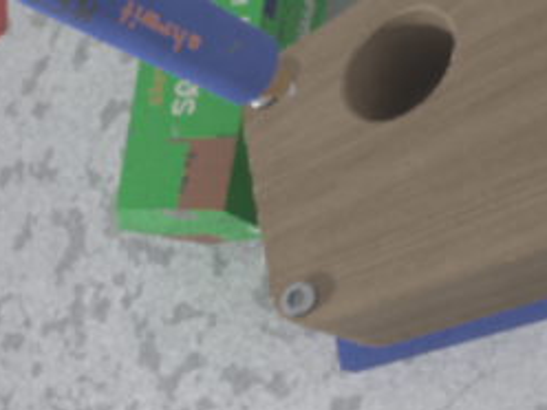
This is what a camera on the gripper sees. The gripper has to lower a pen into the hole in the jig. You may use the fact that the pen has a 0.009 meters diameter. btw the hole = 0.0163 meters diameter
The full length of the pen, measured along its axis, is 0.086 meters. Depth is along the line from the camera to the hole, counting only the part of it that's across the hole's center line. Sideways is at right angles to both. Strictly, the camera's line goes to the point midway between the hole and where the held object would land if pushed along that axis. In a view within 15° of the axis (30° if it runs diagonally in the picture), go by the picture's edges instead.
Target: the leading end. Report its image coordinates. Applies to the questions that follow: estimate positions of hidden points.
[293, 92]
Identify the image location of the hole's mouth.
[396, 65]
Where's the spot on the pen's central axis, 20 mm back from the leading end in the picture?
[213, 50]
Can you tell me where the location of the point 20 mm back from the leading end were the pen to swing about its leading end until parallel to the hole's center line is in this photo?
[227, 40]
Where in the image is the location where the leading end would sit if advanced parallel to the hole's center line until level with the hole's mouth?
[344, 131]
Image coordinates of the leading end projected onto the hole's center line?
[348, 15]
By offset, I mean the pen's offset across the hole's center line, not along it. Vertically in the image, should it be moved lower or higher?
Higher
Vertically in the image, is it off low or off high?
Low
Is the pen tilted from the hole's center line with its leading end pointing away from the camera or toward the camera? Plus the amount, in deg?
3 deg toward
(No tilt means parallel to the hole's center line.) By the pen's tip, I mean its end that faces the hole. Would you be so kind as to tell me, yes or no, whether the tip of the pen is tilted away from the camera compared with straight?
No
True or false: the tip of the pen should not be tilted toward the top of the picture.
True
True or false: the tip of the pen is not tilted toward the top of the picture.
False
